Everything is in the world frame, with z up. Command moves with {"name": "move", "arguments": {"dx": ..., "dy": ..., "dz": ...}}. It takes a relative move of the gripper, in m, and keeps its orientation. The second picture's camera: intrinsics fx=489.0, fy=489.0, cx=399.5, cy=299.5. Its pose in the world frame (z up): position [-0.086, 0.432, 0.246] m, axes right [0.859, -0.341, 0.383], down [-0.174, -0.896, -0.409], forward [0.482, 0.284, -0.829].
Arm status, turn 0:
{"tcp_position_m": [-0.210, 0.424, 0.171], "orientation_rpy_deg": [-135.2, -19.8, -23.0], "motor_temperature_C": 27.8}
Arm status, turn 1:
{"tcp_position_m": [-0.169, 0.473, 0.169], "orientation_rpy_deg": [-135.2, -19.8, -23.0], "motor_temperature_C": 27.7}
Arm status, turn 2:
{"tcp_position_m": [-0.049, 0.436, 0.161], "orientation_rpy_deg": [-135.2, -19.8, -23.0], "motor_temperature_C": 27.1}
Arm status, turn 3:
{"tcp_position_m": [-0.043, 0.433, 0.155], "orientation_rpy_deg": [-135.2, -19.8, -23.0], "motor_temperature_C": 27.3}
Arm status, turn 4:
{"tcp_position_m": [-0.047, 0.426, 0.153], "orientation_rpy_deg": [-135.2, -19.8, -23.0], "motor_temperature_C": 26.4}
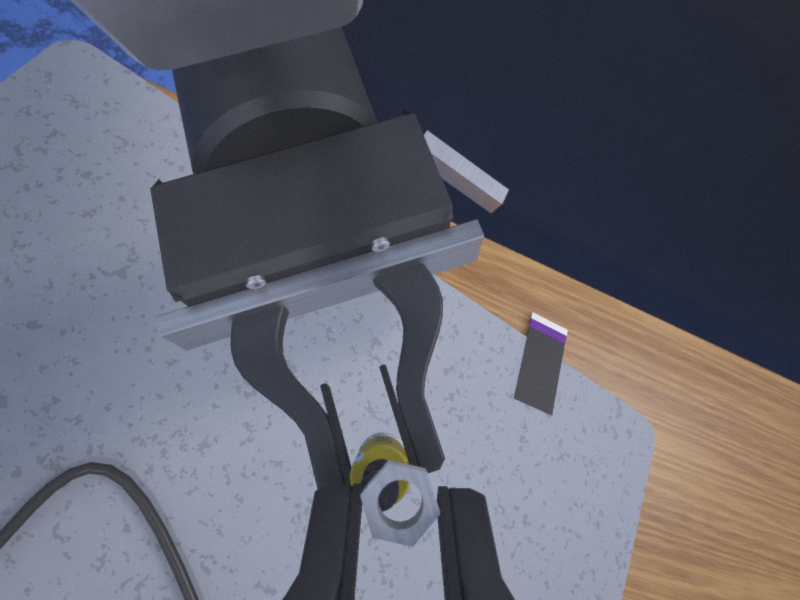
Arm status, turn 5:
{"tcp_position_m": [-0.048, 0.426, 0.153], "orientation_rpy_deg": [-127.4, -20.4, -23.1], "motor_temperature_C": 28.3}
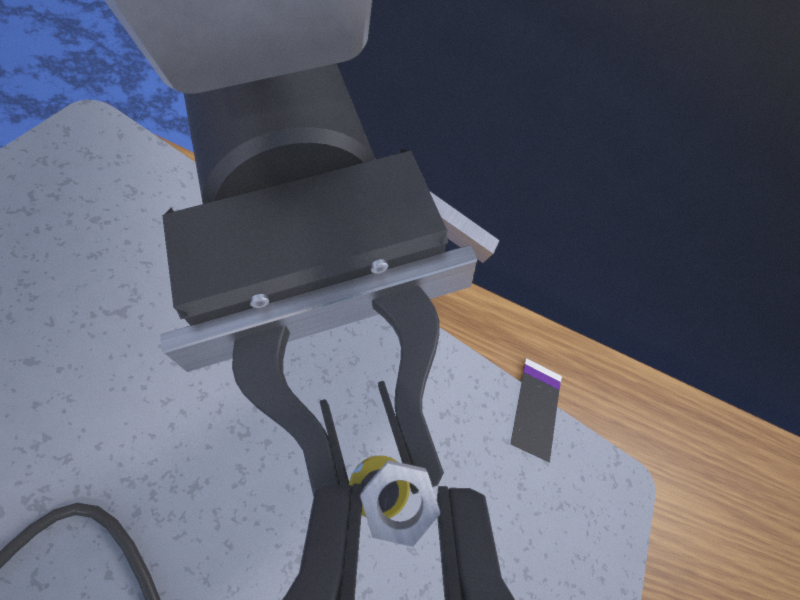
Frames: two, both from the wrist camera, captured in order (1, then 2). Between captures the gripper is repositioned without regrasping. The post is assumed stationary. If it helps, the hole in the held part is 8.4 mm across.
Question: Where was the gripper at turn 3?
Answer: [-0.043, 0.433, 0.155]

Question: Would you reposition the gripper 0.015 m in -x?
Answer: {"name": "move", "arguments": {"dx": -0.015, "dy": 0.000, "dz": 0.000}}
